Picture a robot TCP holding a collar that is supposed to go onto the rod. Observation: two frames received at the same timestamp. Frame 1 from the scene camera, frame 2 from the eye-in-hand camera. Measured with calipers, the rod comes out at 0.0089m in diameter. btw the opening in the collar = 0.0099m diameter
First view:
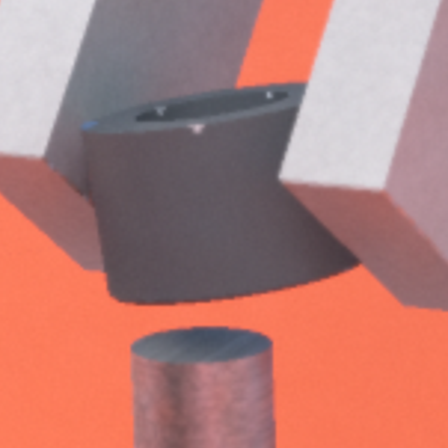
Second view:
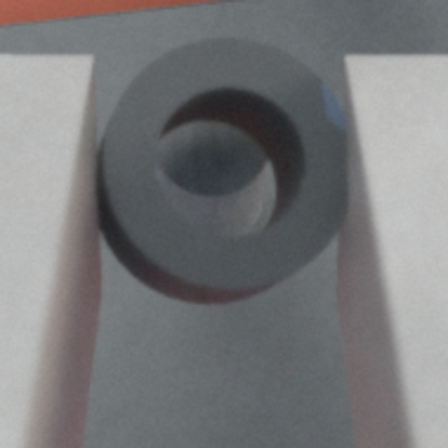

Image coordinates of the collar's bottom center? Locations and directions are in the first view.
(238,276)
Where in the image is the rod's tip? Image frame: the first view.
(201,344)
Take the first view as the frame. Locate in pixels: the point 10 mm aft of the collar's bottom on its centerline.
(214,121)
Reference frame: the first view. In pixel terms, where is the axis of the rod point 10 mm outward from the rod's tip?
(194,188)
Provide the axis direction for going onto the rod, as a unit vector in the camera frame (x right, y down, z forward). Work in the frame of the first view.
[0.05, 0.97, 0.22]
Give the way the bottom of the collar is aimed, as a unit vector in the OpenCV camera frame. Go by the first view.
[0.16, 0.98, 0.13]
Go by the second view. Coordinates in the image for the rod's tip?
(212,137)
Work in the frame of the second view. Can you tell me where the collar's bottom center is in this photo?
(208,188)
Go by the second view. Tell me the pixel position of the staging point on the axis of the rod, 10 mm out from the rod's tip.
(211,107)
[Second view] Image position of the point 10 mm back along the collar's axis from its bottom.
(228,163)
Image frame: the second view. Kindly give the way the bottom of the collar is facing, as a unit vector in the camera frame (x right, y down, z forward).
[-0.17, 0.22, 0.96]
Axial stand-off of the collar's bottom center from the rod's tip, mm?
3.4 mm
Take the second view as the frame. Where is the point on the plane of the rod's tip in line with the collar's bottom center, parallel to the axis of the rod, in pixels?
(208,196)
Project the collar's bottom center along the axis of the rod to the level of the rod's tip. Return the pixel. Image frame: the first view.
(240,328)
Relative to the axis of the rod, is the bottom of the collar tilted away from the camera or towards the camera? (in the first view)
Towards
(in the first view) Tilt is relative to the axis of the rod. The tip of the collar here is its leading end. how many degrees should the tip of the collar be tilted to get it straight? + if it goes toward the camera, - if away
-5°
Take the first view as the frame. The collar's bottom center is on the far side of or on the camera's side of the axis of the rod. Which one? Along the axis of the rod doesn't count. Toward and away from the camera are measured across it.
Far side
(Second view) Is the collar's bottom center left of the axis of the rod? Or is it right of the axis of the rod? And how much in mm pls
Left, 0.2 mm
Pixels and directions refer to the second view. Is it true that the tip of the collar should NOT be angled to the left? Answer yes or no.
yes
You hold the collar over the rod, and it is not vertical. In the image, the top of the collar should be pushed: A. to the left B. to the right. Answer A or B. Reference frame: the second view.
A
